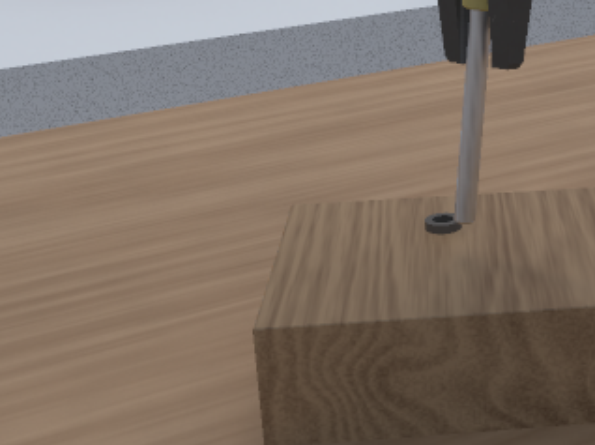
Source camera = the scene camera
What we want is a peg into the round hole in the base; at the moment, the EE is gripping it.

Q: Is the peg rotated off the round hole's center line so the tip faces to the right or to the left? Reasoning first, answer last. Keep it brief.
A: Tip at (464, 222)
50 mm back along its center line: (480, 26)
If it were straight, that would be at (454, 27)
The difference has a component of 25.5 px to the right
At about 4.15 px/mm, that's 25.5 / 4.15 = 6.1 mm
Its top leans asin(6.1 / 50) = 7° that way, so its tip points to the left
So: Left

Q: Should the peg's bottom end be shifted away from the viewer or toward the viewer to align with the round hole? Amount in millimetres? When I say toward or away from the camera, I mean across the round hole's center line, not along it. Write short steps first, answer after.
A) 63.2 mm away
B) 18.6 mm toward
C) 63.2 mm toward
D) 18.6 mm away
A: Tip at (464, 222), round hole at (443, 219)
Gap along the axis ≈ 5.8 mm
Pushed straight in, it lands at (465, 243)
Its miss has a component of 25.9 px toward the viewer
Scale that way ≈ 1.39 px/mm
Offset = 25.9 / 1.39 = 18.6 mm
So: D

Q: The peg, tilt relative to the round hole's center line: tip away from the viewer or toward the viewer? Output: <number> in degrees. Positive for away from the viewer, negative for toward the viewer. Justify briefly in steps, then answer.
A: If it were straight, the peg would be seen about 69° from end-on
It's seen about 71° from end-on
Its top leans 71 - 69 = 2° away from the viewer, so its tip points toward the viewer
So: -2
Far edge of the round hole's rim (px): (442, 215)
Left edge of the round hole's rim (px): (432, 219)
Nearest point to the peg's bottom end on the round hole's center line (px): (441, 198)
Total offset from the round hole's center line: 19.4 mm
